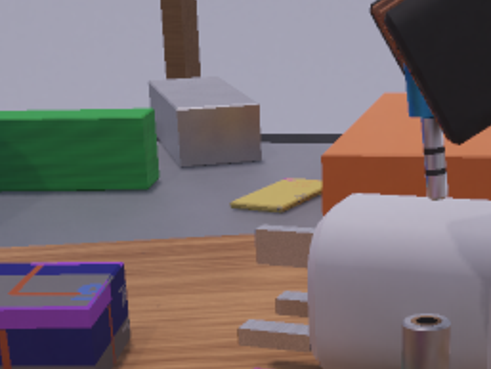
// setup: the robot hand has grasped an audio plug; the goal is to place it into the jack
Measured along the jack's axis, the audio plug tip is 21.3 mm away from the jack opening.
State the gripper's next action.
Swing the audio plug's tail end 6° right, pivoting on its lower end. Move the audio plug 1.5 mm left and 0.6 mm toward the camera. Then push it straight in.
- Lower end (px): x=438, y=198
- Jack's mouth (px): x=426, y=320
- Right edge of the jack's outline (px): x=437, y=320
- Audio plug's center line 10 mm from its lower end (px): x=432, y=138
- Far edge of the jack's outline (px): x=426, y=317
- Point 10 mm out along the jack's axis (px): x=427, y=265
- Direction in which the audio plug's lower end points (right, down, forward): [0.14, 0.90, 0.40]
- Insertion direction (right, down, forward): [0.03, 0.91, 0.42]
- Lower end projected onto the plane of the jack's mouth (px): x=435, y=319
